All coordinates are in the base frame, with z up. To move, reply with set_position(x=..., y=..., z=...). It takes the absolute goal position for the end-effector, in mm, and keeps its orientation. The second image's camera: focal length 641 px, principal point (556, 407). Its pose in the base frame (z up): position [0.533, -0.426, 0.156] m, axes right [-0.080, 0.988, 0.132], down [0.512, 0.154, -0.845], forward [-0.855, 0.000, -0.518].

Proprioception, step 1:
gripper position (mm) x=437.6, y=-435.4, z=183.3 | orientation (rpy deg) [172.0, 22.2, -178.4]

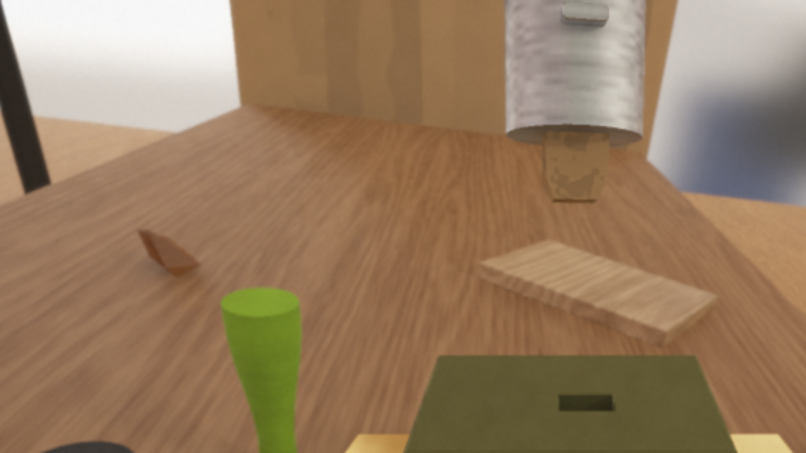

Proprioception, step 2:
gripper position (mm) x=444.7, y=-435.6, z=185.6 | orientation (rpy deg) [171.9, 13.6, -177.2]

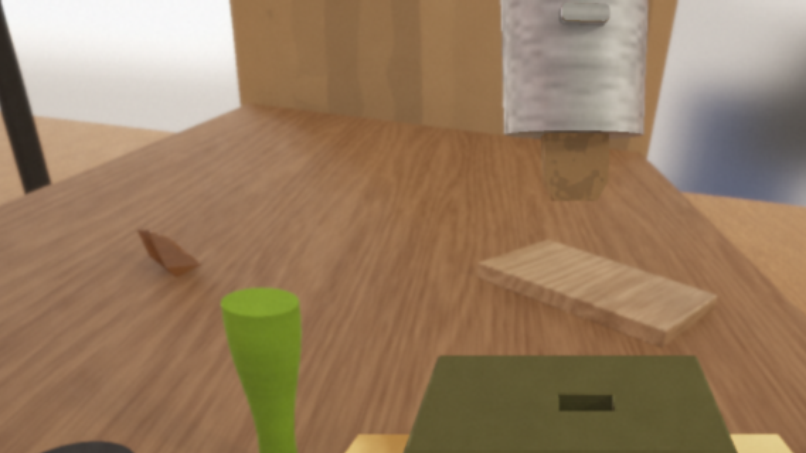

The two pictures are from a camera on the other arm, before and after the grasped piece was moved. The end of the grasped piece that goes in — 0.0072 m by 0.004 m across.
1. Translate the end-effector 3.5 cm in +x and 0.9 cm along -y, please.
set_position(x=479.7, y=-444.6, z=185.6)
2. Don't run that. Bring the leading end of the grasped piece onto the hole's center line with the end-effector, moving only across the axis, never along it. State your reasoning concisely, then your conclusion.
Now at x=444.7, y=-435.6, z=185.6
Move by x=-3.2, y=1.9, z=0.2
x: 444.7 - 3.2 = 441.5
y: -435.6 + 1.9 = -433.7
z: 185.6 + 0.2 = 185.8
So: set_position(x=441.5, y=-433.7, z=185.8)
